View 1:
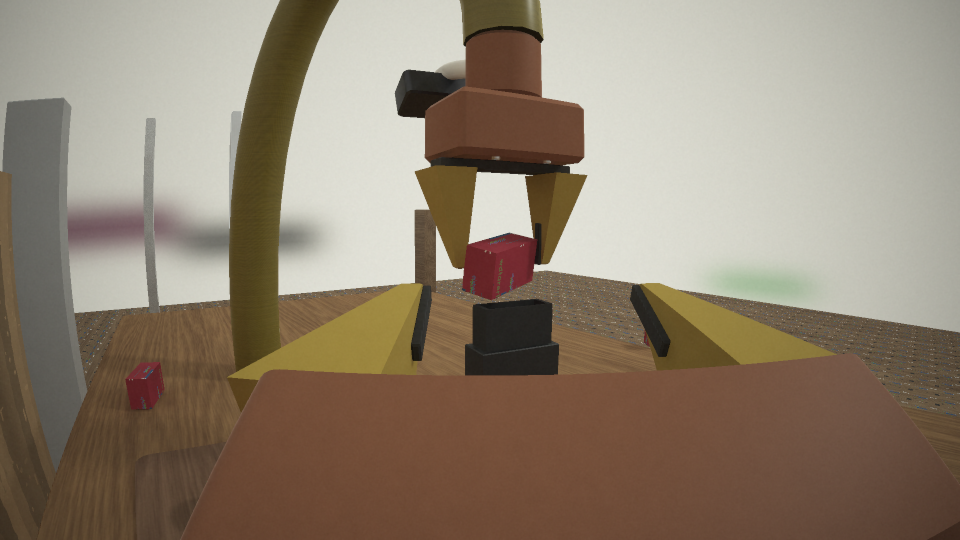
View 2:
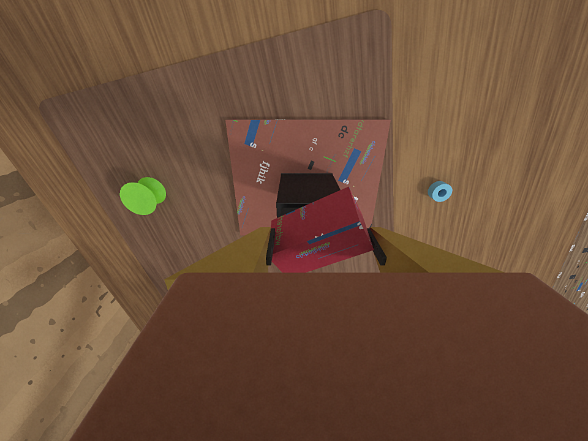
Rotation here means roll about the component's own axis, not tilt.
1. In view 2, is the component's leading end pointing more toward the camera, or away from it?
Away
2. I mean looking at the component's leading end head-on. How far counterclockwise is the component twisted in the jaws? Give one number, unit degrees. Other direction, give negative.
-30
